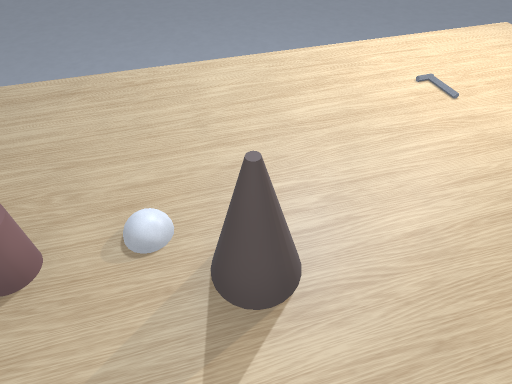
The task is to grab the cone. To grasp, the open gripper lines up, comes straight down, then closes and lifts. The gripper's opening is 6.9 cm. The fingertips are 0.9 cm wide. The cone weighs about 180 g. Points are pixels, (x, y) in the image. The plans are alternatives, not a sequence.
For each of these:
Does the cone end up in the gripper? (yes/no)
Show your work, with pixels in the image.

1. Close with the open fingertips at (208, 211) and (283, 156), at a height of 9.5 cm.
Way in: clear.
The fingers overlap it by 2.4 cm from their tips.
Width at the pads: 2.2 cm
Once gripped, the pads press on it about 15° from head-on.
Weight: about 180 g
Center of mass: (255, 242), 0.5 cm horizontally from the middle of where it's gripped
The pads can hold that.
Answer: yes

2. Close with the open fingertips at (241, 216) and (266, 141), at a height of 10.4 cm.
Way in: clear.
The fingers overlap it by 1.5 cm from their tips.
Width at the pads: 1.7 cm
Once gripped, the pads press on it about 15° from head-on.
Weight: about 180 g
Center of mass: (255, 242), 0.1 cm horizontally from the middle of where it's gripped
The pads can hold that.
Answer: yes
